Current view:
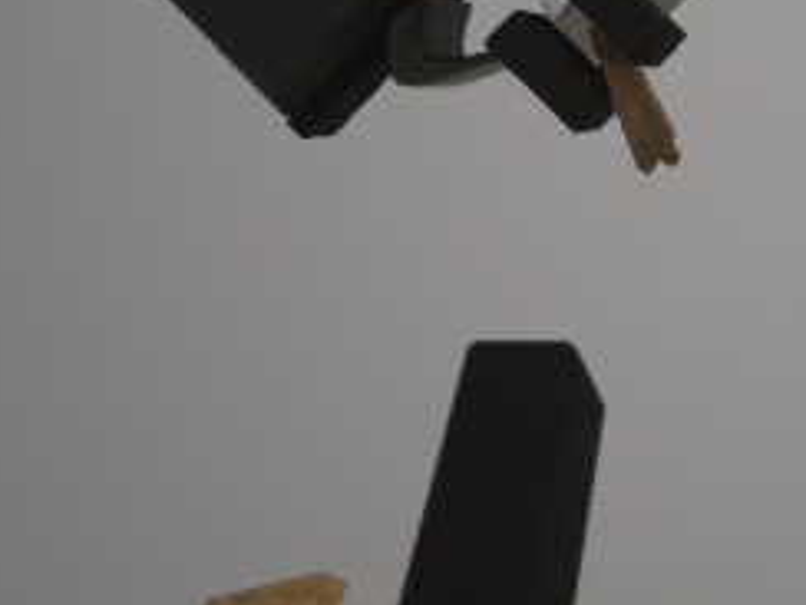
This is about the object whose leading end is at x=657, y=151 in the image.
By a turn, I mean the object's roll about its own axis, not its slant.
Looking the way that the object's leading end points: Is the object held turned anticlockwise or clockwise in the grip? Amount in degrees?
10° clockwise
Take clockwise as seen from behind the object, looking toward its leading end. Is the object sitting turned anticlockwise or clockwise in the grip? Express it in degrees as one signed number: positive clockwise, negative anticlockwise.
10
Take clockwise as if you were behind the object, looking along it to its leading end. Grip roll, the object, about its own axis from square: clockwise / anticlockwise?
clockwise
